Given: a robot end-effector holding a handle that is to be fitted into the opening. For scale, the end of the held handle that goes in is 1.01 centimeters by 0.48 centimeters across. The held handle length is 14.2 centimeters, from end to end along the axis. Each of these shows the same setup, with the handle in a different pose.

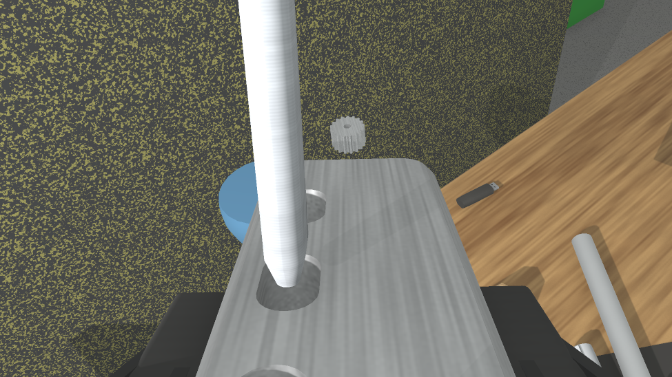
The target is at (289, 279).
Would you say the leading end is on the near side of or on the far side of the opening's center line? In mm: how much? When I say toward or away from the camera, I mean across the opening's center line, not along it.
0.0 mm
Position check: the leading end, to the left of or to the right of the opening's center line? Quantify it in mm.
0.0 mm
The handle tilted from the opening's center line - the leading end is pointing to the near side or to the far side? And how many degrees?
0°
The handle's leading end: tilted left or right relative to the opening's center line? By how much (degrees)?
0°
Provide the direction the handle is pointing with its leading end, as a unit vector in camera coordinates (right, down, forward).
[0.02, 0.91, 0.42]

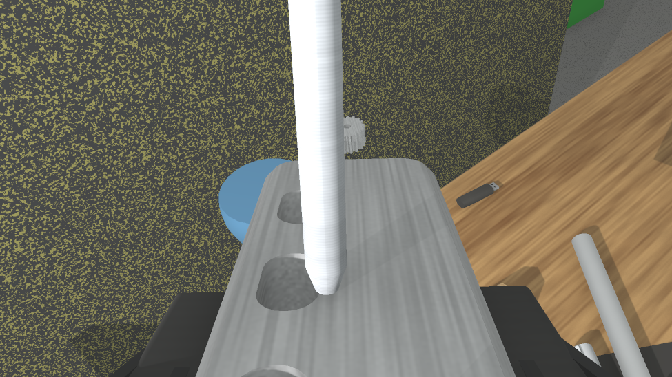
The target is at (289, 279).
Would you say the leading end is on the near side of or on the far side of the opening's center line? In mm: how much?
1.0 mm to the near side
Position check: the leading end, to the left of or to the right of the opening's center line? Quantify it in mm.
4.5 mm right
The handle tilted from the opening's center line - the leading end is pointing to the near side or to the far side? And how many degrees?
2° to the far side
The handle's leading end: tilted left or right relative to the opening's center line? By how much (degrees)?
0°
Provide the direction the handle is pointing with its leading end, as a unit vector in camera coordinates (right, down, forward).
[0.02, 0.89, 0.45]

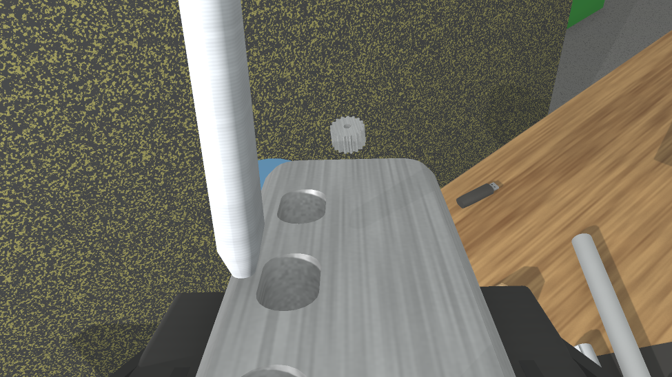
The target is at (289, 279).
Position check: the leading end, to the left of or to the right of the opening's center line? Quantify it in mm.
5.2 mm left
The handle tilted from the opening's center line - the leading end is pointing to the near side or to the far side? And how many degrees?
1° to the far side
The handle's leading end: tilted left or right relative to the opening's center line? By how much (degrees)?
0°
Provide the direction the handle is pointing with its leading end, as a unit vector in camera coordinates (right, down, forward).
[0.03, 0.90, 0.44]

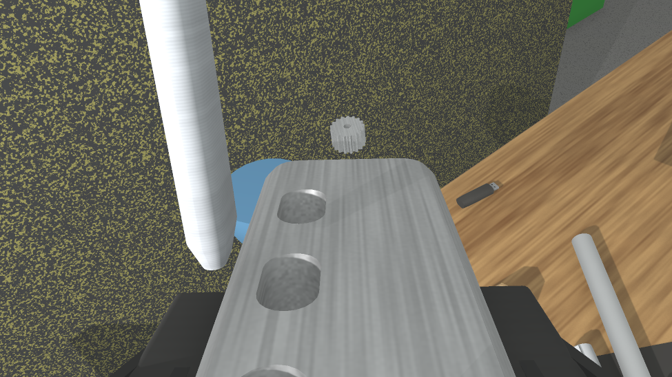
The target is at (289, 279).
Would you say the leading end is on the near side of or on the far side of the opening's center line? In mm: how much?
4.0 mm to the far side
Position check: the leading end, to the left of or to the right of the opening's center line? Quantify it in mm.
8.5 mm left
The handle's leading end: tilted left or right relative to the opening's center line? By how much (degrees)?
1° right
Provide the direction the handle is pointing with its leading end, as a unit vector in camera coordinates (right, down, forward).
[0.04, 0.91, 0.42]

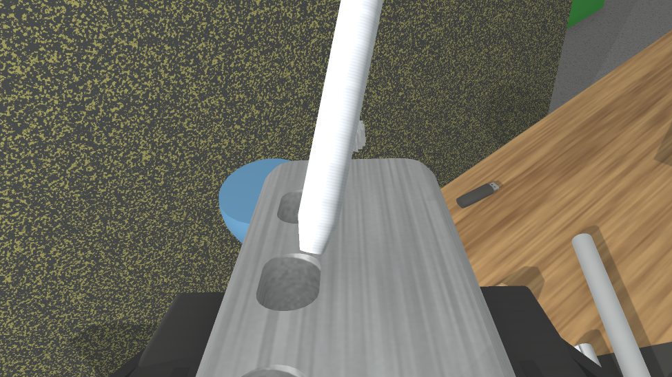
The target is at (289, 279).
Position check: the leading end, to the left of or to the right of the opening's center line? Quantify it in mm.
2.9 mm right
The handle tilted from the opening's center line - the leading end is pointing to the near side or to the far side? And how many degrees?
22° to the near side
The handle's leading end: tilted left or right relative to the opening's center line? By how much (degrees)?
15° left
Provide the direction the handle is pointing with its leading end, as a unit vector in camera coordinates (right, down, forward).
[-0.20, 0.98, 0.02]

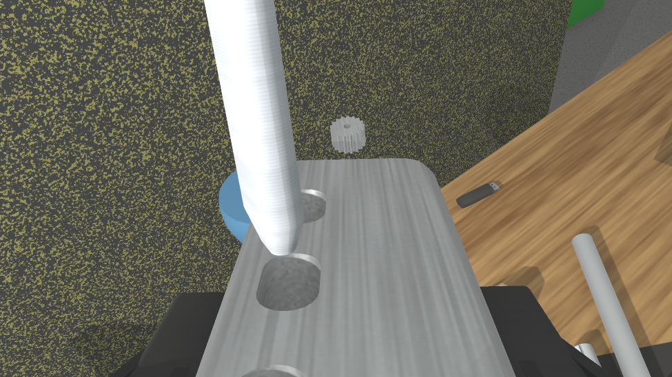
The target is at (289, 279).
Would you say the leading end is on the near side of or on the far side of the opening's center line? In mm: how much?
3.9 mm to the near side
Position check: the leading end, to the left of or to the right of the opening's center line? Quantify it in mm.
1.0 mm left
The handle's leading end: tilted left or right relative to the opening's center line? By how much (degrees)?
4° right
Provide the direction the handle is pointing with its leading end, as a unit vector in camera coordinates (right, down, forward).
[0.09, 0.90, 0.42]

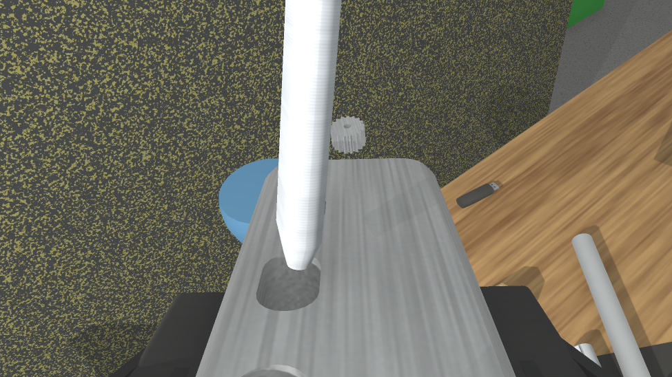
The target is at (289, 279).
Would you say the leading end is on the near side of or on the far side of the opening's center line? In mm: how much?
2.4 mm to the far side
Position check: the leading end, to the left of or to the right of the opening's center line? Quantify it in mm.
1.0 mm right
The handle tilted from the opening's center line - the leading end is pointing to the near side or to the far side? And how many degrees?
0°
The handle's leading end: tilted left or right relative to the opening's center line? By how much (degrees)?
7° left
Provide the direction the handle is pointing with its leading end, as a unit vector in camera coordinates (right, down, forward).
[-0.09, 0.91, 0.40]
